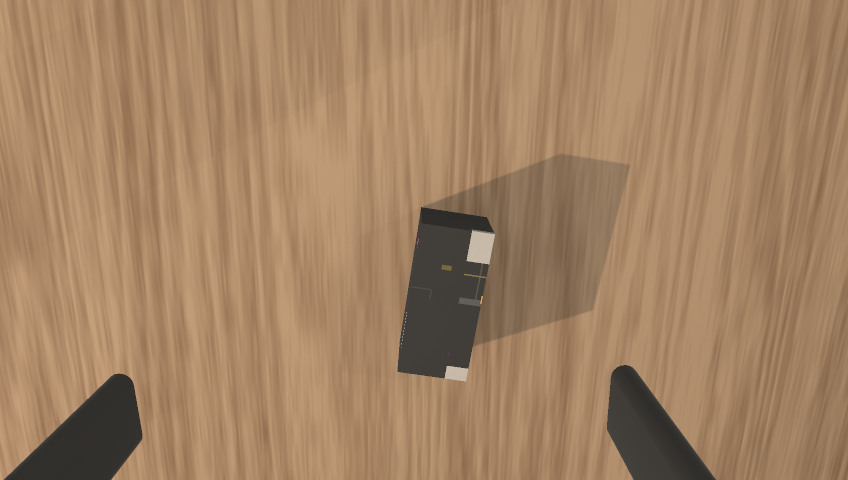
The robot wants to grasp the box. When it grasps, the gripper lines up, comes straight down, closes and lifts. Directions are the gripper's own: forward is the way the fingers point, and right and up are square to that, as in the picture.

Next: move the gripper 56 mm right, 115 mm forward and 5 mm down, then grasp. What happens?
A finger hits the box on the way in.

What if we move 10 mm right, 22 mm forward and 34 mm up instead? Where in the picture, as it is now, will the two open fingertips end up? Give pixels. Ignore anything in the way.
(208, 207) and (631, 200)

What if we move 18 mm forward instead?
(177, 364) and (582, 357)
